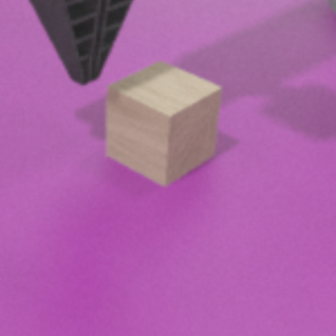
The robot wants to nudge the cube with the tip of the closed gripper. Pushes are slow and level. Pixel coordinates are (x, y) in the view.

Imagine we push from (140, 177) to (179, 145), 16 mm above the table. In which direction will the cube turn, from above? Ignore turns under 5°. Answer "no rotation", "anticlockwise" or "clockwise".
anticlockwise
